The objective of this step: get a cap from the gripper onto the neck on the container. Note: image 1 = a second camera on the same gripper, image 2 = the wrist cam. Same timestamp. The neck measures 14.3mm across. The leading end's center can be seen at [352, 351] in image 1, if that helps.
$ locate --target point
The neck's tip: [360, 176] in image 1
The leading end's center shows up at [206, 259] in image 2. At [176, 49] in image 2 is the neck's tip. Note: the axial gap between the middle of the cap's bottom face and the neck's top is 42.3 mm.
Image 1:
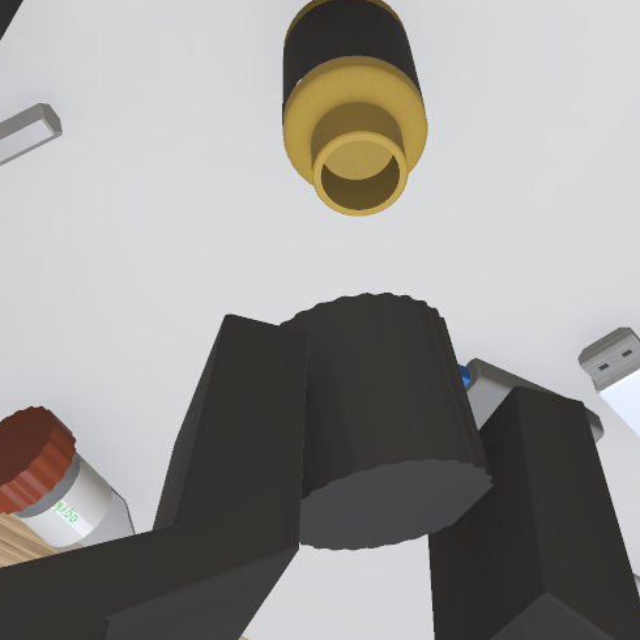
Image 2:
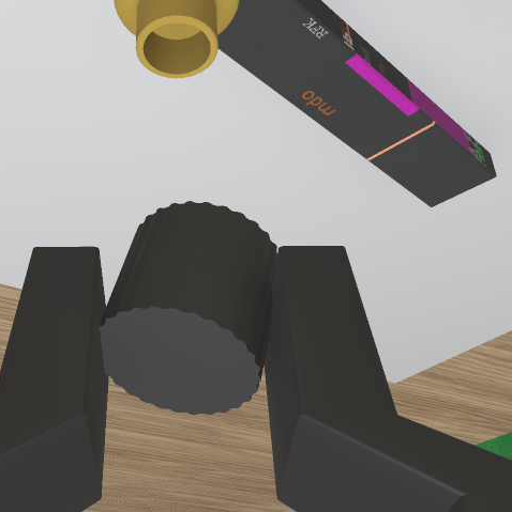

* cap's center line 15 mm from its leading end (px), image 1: [380, 470]
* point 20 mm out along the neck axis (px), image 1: [369, 253]
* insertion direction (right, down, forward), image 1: [-0.05, -0.67, 0.74]
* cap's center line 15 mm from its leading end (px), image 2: [183, 338]
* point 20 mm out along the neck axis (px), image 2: [177, 137]
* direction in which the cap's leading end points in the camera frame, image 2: [0.24, -0.69, 0.68]
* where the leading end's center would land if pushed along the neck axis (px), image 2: [199, 53]
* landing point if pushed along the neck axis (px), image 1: [337, 163]

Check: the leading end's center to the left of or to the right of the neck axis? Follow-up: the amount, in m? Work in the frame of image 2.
right, 0.0040 m

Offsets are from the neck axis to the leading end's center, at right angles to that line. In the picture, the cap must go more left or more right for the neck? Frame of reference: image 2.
More left

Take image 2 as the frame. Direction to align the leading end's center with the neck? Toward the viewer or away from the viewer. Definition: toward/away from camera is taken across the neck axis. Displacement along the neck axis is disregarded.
toward

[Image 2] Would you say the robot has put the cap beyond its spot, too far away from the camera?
Yes

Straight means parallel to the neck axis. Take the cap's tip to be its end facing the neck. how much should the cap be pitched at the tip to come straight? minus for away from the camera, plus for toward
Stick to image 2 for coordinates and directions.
+13°

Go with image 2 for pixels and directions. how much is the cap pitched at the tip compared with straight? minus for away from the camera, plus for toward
-13°

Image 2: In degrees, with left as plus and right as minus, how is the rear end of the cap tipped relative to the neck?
+13°

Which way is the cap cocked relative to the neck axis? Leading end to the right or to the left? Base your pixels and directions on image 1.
left
